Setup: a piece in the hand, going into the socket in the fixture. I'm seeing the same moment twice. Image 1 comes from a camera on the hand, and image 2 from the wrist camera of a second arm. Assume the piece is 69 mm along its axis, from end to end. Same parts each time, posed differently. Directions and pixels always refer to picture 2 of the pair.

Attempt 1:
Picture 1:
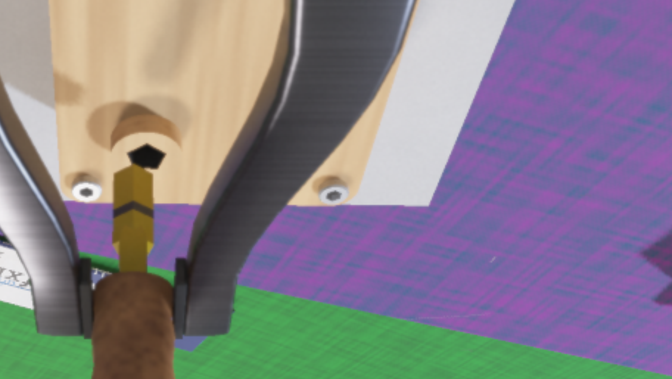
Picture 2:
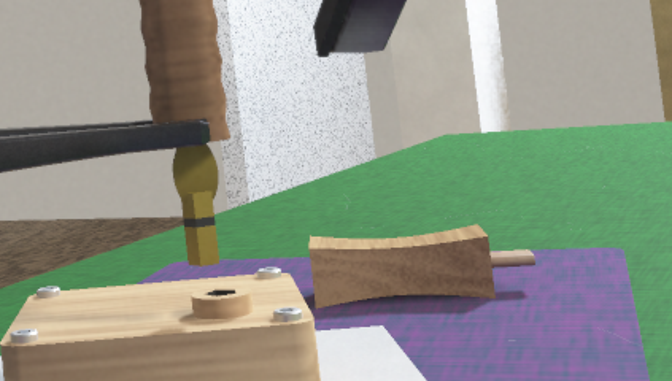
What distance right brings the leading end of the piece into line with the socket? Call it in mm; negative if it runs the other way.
3

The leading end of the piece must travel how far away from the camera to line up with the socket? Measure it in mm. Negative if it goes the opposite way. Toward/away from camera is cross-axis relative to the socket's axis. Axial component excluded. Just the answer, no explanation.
3

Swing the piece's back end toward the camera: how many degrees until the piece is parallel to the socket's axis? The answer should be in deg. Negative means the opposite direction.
0.0

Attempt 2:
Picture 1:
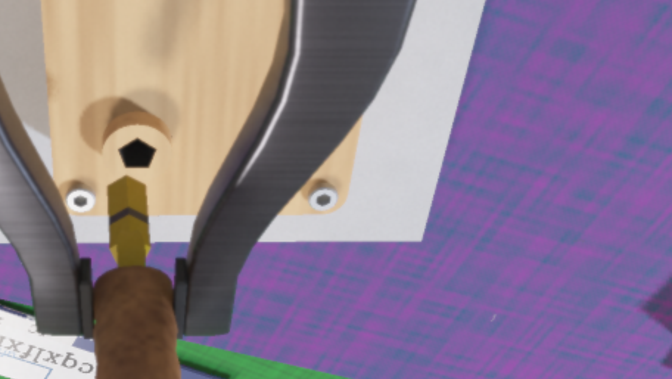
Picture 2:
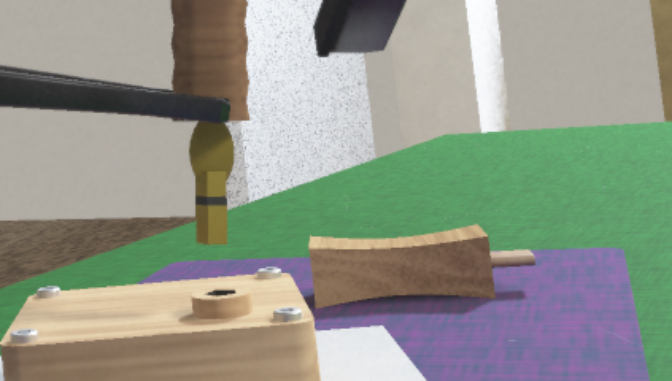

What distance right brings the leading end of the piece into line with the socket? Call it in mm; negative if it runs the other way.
1

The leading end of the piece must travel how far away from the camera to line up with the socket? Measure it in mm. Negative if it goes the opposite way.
2

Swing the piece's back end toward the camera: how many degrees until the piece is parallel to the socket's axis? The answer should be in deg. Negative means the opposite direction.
2.2

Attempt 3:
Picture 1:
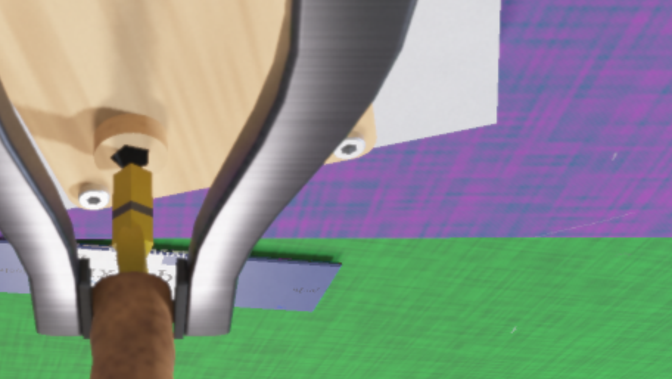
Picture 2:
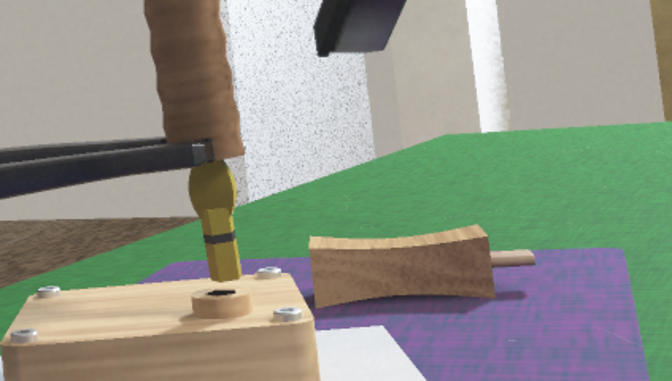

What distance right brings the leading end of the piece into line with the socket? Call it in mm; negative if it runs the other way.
-2

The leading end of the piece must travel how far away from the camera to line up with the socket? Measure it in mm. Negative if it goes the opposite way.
0

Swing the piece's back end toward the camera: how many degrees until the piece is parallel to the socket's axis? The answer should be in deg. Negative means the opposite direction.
-0.7

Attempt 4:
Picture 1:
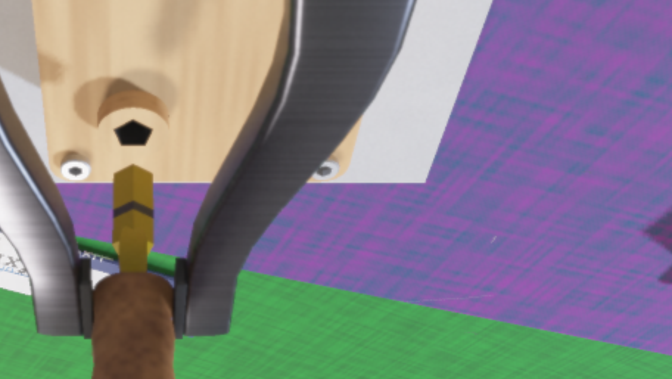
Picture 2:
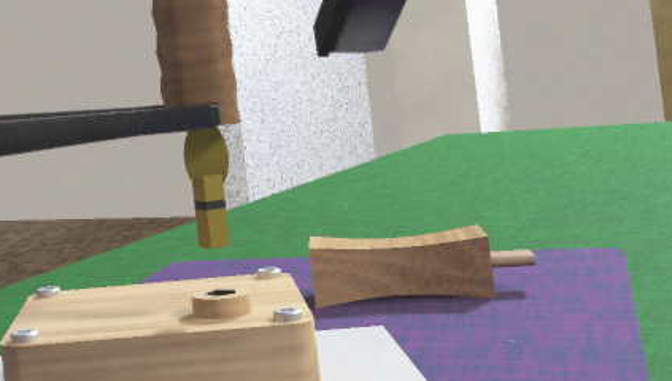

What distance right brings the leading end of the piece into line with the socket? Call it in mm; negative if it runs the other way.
0

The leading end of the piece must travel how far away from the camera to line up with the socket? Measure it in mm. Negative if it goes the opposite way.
0

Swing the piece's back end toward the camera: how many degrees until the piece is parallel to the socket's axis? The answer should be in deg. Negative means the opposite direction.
0.0
